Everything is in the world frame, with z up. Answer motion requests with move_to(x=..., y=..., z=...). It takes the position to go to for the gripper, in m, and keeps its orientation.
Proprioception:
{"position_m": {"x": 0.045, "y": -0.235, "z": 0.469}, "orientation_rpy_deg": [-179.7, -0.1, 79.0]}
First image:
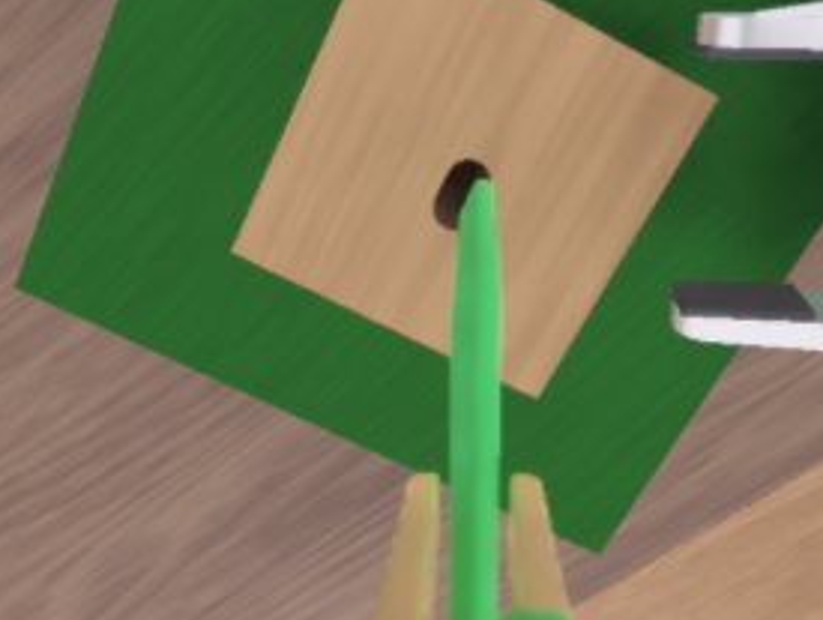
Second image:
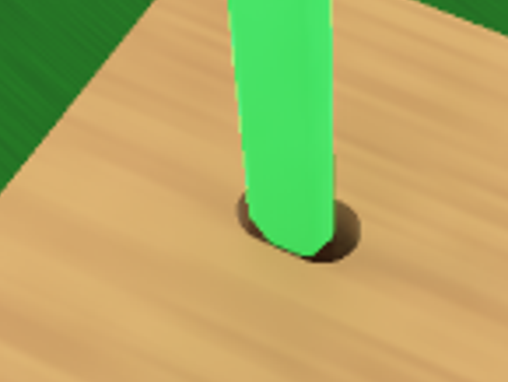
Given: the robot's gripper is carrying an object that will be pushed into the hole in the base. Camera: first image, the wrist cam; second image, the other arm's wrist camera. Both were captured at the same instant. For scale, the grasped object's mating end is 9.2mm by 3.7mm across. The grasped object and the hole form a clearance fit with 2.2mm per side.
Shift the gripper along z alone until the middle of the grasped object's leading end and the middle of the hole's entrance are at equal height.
move_to(x=0.045, y=-0.235, z=0.469)

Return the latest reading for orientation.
[-179.7, -0.1, 79.0]
